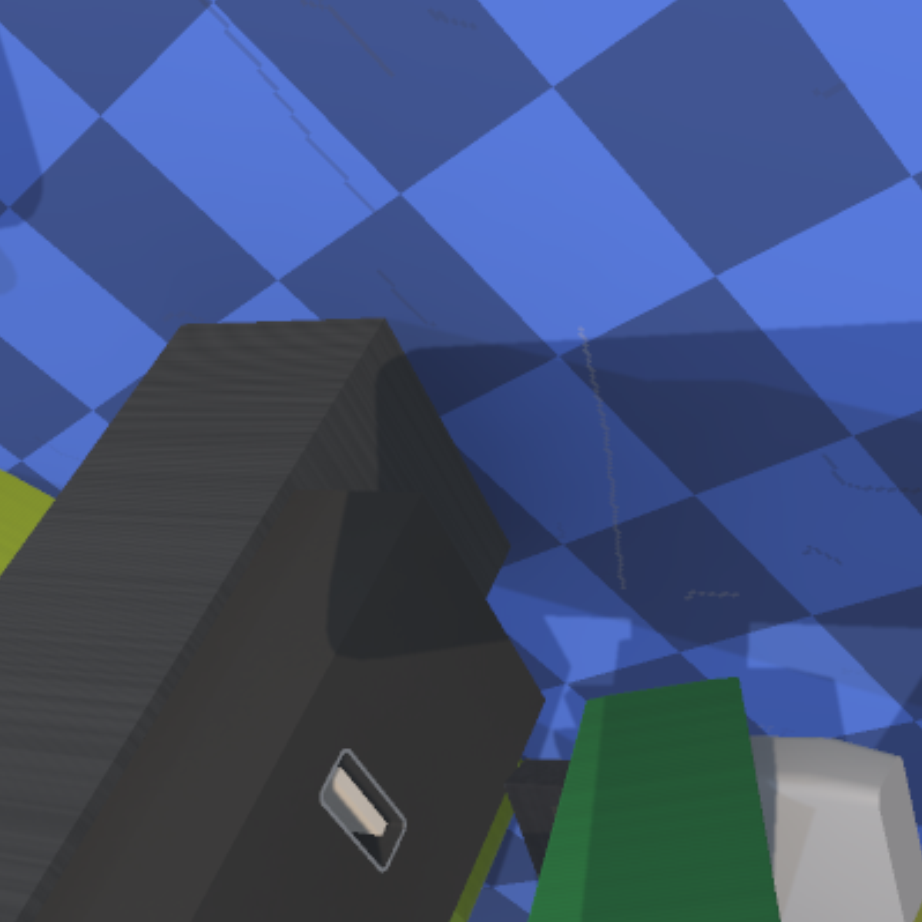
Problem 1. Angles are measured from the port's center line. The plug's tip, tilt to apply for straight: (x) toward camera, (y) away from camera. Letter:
x
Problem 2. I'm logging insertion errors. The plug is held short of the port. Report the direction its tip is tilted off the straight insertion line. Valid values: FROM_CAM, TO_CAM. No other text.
FROM_CAM
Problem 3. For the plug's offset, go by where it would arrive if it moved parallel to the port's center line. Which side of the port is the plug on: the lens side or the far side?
the far side
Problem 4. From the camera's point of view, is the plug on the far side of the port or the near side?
The far side
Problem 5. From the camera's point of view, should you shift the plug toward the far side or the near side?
The near side
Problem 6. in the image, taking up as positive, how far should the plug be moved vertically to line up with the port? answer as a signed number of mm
-1.1 mm
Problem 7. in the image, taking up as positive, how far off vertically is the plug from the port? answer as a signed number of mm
+1.1 mm
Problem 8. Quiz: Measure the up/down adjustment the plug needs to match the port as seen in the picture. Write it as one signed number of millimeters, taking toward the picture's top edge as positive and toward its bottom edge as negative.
-1.1 mm
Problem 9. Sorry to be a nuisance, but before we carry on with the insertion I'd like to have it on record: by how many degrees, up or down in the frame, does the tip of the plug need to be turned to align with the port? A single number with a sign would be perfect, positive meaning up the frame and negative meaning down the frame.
+3°
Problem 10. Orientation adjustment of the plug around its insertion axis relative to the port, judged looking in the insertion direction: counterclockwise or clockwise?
counterclockwise
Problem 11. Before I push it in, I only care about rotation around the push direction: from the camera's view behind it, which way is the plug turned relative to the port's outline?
Clockwise
